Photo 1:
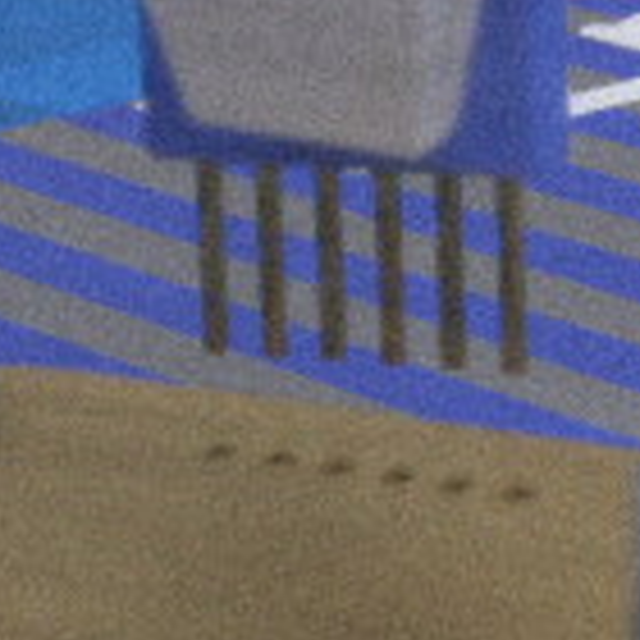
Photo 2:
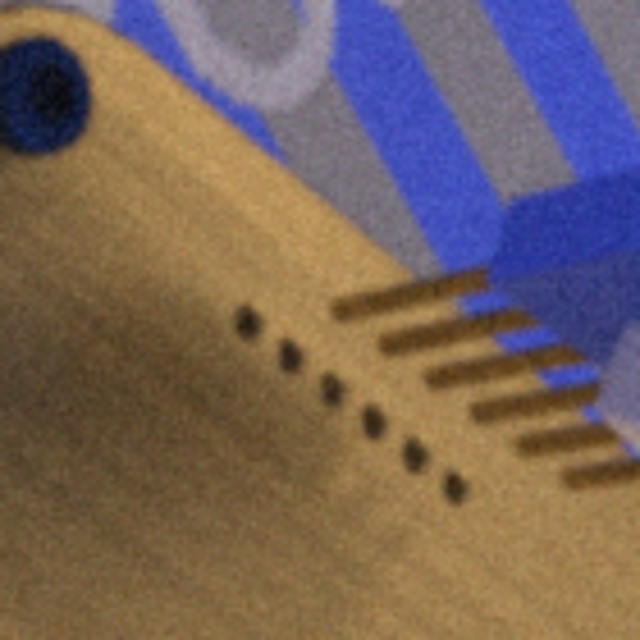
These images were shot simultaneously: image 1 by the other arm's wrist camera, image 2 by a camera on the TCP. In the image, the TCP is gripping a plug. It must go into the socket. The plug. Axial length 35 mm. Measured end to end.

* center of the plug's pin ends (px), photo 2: (456, 396)
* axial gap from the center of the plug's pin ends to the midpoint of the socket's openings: 4.5 mm
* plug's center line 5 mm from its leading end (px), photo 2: (575, 374)
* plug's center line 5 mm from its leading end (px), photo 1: (358, 234)
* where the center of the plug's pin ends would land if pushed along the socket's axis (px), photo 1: (365, 469)
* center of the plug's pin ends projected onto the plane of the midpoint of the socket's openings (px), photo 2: (355, 402)
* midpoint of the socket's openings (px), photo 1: (365, 470)
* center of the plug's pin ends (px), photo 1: (363, 361)

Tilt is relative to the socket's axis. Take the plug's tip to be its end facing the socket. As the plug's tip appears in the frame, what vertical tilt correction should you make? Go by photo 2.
Tip tilted up

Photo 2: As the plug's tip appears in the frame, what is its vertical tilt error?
Tip tilted down
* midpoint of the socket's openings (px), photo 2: (355, 405)
